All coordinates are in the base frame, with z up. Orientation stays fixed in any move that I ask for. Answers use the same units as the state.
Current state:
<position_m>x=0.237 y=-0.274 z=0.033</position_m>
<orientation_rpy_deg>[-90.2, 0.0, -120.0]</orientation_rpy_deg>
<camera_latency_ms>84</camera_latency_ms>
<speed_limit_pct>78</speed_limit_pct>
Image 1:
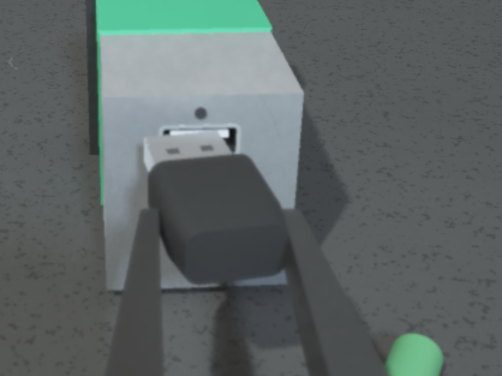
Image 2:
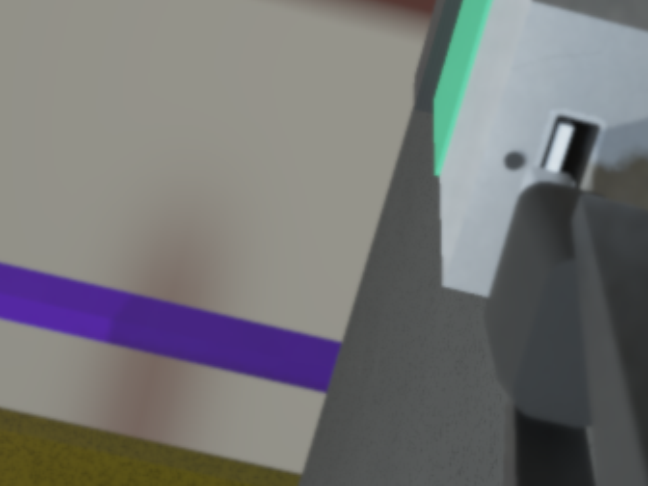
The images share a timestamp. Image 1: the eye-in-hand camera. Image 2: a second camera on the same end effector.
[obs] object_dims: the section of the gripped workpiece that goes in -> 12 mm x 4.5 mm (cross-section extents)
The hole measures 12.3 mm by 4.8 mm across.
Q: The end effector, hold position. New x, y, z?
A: x=0.237 y=-0.274 z=0.033
